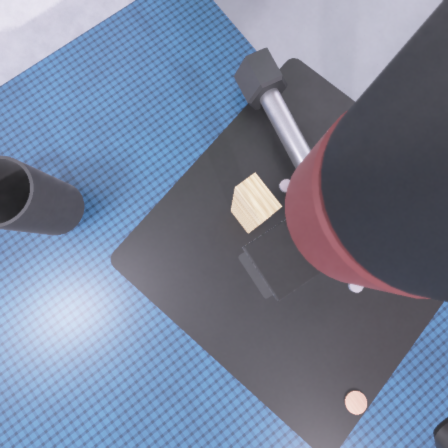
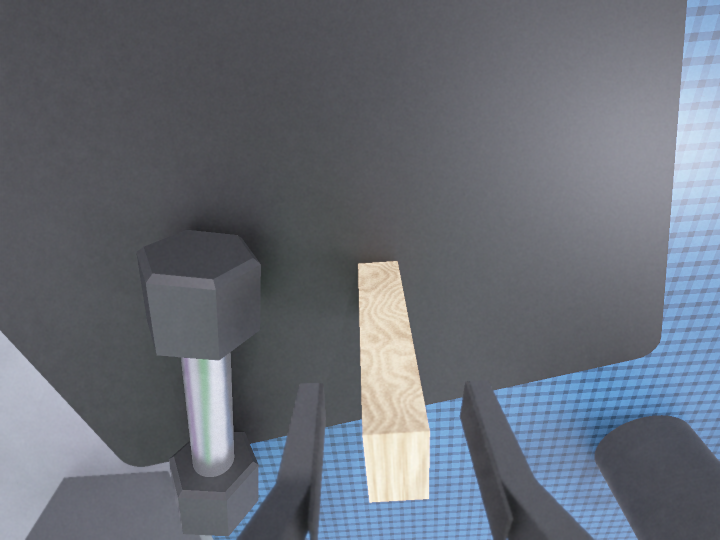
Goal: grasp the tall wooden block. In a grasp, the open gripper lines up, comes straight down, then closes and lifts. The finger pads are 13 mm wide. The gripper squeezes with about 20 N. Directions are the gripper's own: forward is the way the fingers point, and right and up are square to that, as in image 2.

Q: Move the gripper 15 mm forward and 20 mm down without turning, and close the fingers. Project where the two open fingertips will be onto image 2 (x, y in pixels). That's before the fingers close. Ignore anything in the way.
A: (331, 407) and (445, 405)

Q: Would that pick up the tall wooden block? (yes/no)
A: yes

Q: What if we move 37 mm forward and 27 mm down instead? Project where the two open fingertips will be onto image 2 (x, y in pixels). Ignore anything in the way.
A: (333, 376) and (431, 374)

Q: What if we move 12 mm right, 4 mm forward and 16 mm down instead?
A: (368, 428) and (492, 426)

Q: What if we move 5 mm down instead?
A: (325, 414) and (459, 412)
